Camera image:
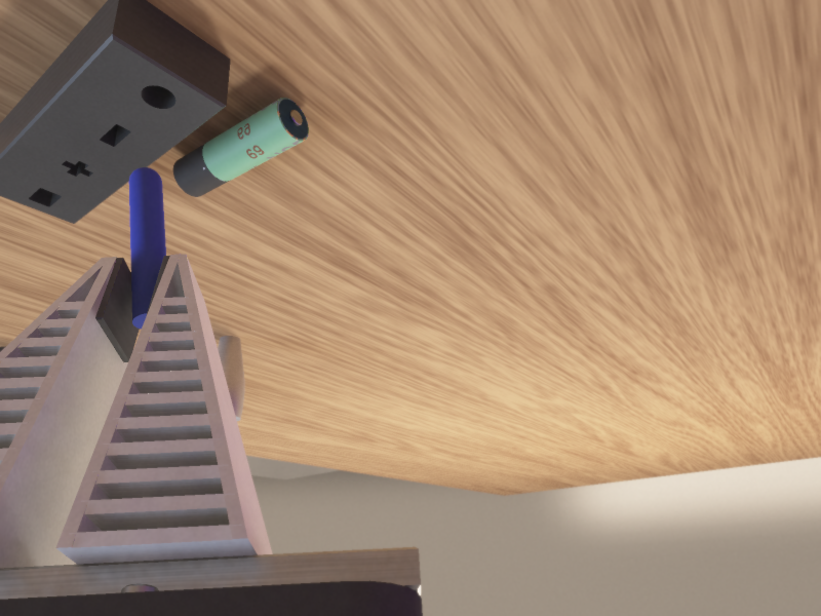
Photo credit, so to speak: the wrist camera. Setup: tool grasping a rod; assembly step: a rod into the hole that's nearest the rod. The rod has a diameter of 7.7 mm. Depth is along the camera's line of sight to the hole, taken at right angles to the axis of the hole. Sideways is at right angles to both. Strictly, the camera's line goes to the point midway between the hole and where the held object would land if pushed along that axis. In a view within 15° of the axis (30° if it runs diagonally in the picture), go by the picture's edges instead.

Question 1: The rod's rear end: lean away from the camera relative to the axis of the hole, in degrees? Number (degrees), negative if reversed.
-8
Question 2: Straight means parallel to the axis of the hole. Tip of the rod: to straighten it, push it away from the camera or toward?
Toward
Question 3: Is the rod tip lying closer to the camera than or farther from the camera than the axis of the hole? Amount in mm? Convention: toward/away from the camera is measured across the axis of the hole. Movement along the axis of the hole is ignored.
0.1 mm closer
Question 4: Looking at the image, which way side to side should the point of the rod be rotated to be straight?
Right
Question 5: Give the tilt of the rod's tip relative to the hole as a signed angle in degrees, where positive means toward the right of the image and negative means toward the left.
-7°
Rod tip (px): (145, 171)
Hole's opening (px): (158, 97)
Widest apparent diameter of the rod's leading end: 15 px
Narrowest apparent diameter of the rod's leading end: 9 px
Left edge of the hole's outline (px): (141, 92)
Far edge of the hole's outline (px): (156, 108)
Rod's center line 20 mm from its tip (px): (147, 235)
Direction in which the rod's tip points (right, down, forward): [-0.23, -0.86, 0.46]
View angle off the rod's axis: 47 degrees
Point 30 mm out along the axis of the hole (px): (144, 190)
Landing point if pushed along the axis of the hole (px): (156, 96)
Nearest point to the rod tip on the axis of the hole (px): (147, 172)
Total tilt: 11 degrees
